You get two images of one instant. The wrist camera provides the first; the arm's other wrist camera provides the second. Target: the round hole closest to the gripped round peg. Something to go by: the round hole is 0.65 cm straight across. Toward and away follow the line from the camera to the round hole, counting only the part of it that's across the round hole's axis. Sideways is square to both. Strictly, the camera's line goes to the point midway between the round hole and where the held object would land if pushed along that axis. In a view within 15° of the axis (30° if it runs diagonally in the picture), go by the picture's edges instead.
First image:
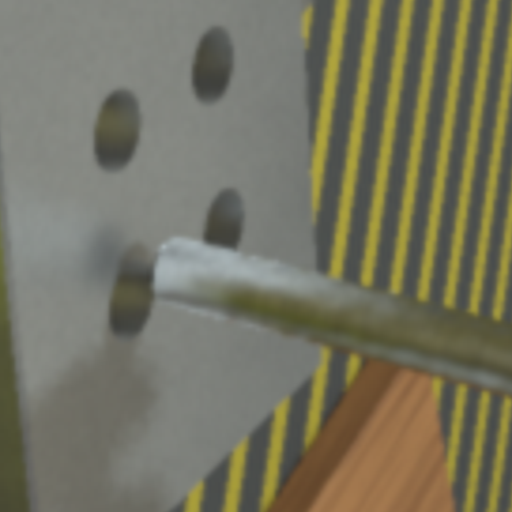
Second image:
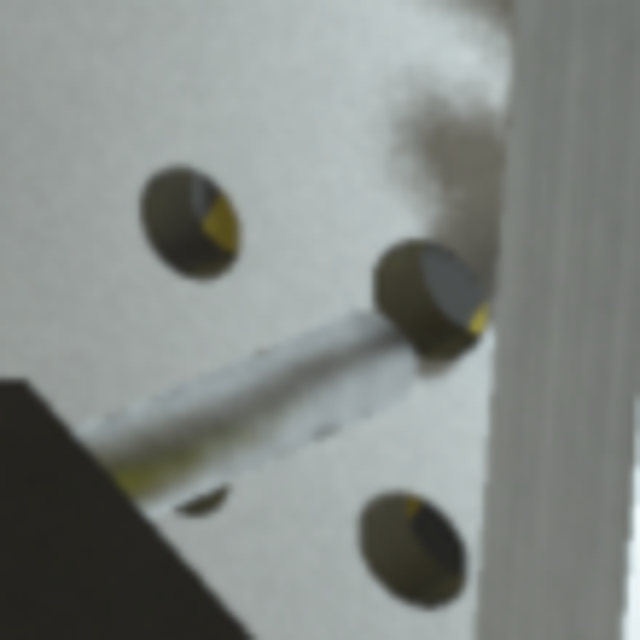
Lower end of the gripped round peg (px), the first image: (162, 267)
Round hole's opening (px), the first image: (132, 300)
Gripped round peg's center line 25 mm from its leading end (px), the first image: (464, 348)
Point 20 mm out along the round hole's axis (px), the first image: (366, 351)
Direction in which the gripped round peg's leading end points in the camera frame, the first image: [-0.87, -0.17, 0.47]
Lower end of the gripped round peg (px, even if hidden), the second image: (378, 356)
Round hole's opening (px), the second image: (428, 300)
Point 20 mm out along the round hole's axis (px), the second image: (183, 425)
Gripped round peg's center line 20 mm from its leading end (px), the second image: (133, 464)
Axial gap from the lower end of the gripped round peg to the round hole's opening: 2.3 mm
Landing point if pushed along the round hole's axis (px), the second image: (404, 342)
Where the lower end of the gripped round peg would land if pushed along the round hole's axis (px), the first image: (137, 262)

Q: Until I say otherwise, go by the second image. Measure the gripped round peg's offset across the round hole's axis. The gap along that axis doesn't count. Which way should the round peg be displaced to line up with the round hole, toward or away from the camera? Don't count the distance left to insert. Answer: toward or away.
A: toward

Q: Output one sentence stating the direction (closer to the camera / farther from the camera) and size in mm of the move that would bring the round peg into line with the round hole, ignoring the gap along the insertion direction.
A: Move it 2.6 mm closer to the camera.

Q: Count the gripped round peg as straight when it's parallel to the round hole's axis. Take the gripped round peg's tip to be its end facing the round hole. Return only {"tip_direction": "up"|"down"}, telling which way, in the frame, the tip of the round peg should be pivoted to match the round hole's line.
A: {"tip_direction": "up"}

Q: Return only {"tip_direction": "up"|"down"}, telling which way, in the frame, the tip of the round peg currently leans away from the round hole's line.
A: {"tip_direction": "down"}

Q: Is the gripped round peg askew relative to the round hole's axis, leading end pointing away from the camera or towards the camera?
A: Away

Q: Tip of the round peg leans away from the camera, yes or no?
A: Yes
